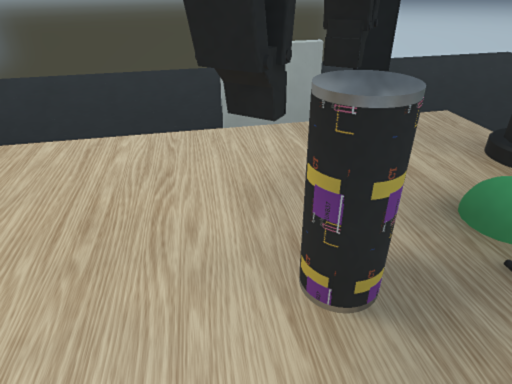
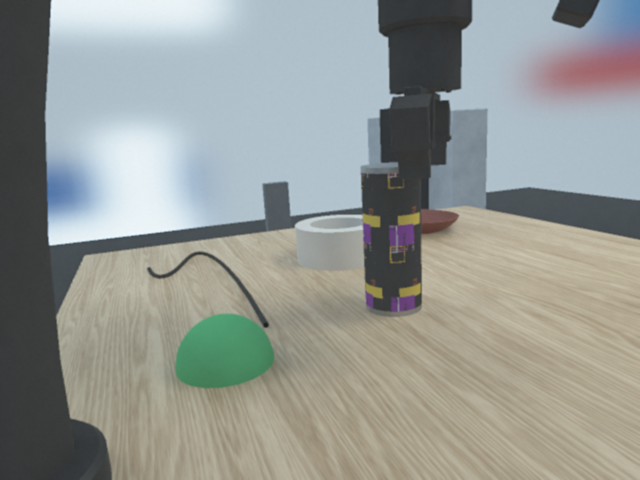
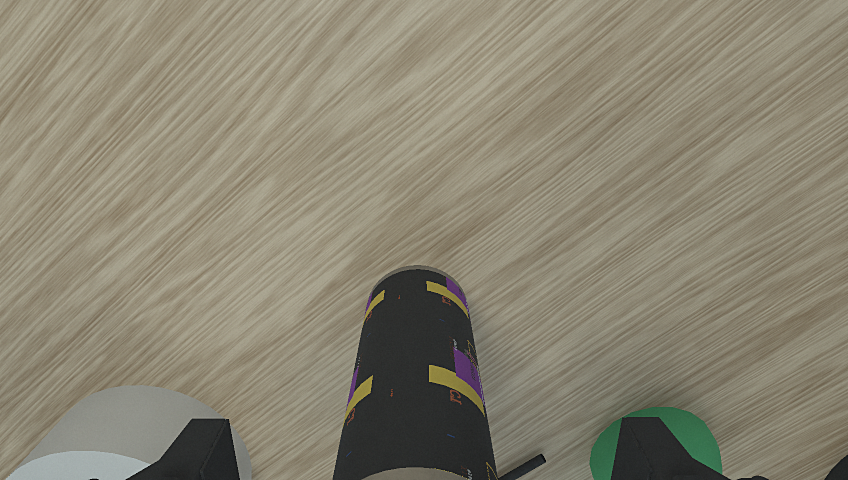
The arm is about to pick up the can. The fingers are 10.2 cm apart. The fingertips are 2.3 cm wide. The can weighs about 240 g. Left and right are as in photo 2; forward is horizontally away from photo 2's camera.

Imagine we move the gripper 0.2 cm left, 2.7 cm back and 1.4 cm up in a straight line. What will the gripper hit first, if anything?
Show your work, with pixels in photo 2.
Path of the gripper's tip: [425, 170] to [429, 156]
Height above the table: 12.8 cm to 14.2 cm
Nothing is in the way.
Answer: Nothing
